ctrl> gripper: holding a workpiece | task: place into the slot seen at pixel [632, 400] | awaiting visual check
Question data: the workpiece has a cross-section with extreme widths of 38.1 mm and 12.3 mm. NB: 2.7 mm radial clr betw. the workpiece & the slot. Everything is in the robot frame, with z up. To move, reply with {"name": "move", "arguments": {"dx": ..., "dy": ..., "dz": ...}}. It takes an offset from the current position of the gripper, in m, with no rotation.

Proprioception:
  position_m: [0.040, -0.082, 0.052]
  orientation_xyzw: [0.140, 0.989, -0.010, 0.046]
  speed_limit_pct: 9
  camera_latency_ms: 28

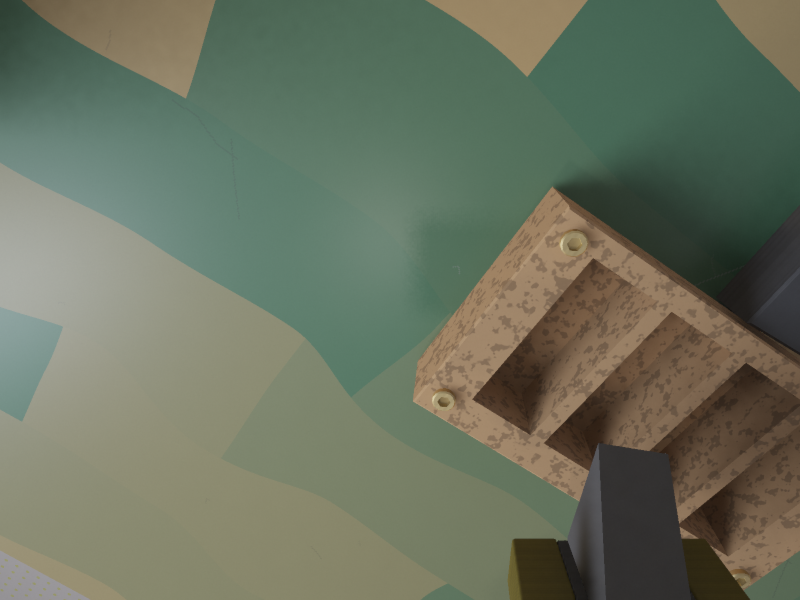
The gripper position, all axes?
[0.040, -0.082, 0.052]

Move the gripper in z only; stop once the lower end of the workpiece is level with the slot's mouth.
{"name": "move", "arguments": {"dx": 0.000, "dy": 0.000, "dz": -0.019}}

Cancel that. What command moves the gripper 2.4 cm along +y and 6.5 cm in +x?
{"name": "move", "arguments": {"dx": 0.065, "dy": 0.024, "dz": 0.000}}

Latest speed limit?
9%
